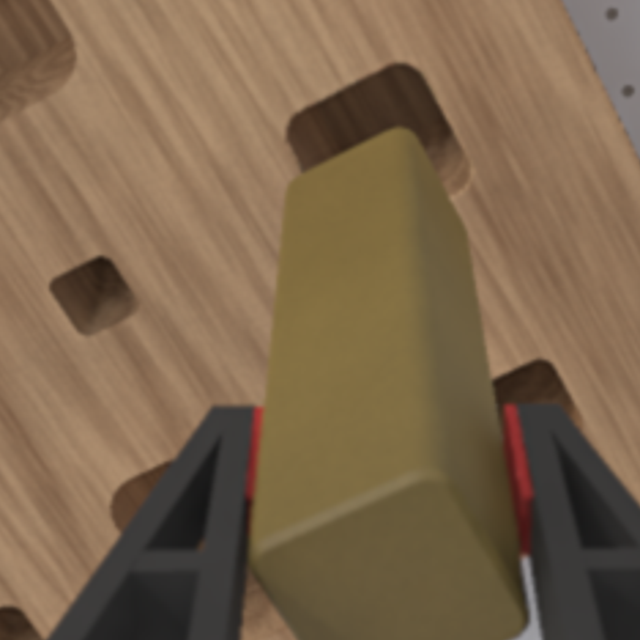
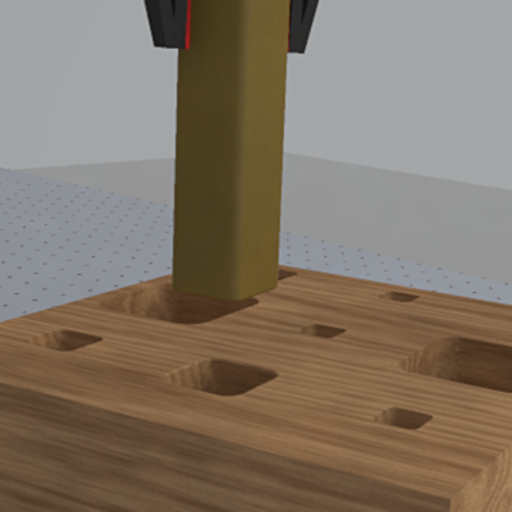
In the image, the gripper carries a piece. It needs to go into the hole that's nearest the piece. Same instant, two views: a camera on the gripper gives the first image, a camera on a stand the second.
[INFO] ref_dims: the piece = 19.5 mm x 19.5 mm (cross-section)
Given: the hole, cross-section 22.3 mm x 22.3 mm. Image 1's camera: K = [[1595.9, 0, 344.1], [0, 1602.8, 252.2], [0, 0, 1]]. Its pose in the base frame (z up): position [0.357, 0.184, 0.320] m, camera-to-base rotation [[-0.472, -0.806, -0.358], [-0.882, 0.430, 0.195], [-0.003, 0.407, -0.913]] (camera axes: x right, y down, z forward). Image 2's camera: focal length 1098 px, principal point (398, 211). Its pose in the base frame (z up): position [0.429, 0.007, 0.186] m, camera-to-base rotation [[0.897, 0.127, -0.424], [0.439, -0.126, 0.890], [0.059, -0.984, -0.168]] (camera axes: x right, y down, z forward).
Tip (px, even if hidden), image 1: (376, 212)
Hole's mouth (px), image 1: (379, 153)
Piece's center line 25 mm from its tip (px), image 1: (379, 292)
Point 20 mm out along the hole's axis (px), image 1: (381, 205)
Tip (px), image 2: (225, 288)
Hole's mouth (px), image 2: (220, 376)
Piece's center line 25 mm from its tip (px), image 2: (228, 185)
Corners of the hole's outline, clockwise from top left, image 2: (154, 379), (209, 356), (284, 373), (232, 398)
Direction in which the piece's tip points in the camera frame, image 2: [-0.06, 0.98, 0.17]
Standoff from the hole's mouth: 21.6 mm
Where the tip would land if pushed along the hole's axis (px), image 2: (222, 375)
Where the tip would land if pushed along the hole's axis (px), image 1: (374, 155)

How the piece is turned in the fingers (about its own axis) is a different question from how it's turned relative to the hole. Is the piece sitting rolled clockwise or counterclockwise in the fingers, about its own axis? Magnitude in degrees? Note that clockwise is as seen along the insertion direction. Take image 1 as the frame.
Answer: Counterclockwise, 28°

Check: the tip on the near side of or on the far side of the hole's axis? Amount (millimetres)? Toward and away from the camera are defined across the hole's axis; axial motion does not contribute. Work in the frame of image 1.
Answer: Far side, 0.3 mm

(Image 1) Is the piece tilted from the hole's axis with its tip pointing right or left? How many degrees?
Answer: 0°
